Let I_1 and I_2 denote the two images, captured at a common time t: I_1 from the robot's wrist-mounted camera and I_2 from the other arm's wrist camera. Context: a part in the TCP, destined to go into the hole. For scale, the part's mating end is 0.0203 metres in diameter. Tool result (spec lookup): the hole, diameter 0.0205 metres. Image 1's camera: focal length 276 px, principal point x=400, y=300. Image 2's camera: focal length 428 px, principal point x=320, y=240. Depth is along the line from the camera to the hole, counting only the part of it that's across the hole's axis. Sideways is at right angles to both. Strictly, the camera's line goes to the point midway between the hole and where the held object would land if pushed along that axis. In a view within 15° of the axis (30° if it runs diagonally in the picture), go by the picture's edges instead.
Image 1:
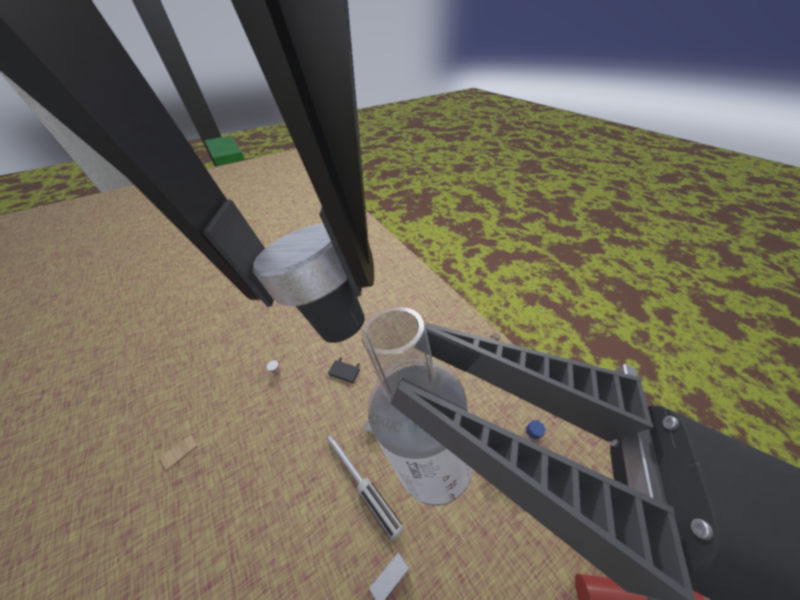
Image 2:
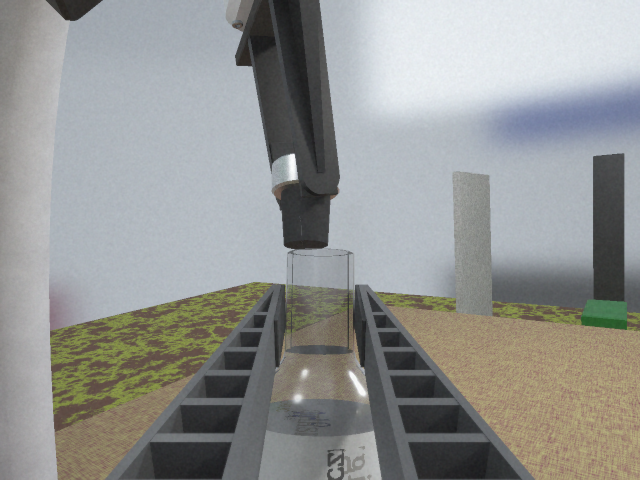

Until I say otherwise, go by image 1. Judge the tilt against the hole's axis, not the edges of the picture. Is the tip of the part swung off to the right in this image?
Yes.
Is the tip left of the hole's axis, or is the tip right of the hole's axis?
left
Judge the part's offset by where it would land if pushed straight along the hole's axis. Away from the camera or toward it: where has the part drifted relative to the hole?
Away from it
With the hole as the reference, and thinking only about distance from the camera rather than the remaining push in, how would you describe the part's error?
Further from the camera than the target
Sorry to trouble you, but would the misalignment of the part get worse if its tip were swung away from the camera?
No
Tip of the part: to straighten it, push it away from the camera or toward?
Away
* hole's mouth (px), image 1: x=392, y=328
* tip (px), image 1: x=342, y=324
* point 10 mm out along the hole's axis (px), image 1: x=386, y=309
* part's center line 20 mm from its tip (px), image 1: x=318, y=283
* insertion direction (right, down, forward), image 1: [0.20, 0.76, 0.62]
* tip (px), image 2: x=305, y=245
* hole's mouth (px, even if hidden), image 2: x=320, y=252
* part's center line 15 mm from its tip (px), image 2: x=305, y=209
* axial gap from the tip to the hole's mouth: 0.5 cm
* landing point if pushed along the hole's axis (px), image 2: x=305, y=257
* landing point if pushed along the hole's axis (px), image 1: x=347, y=333
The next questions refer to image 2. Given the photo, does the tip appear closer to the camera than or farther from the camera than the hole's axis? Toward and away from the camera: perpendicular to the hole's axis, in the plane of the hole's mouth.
farther
